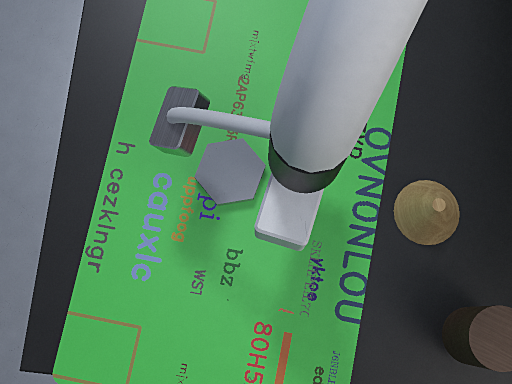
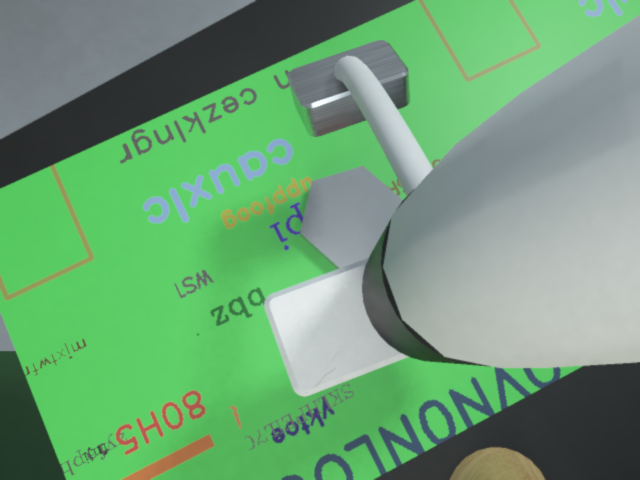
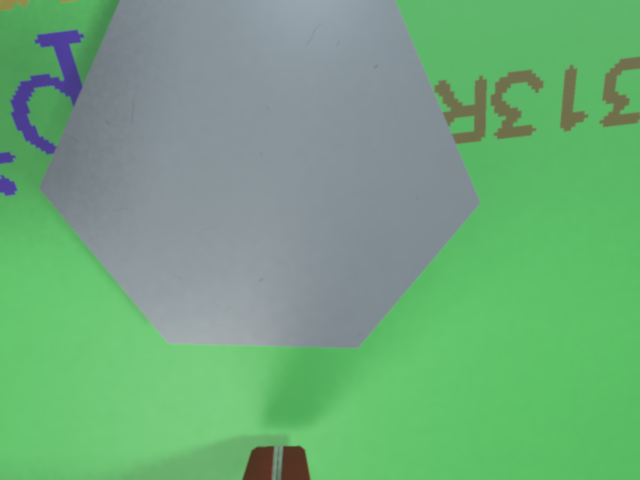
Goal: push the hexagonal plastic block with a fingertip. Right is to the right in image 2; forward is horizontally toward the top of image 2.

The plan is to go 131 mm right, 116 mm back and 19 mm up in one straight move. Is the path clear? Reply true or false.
true
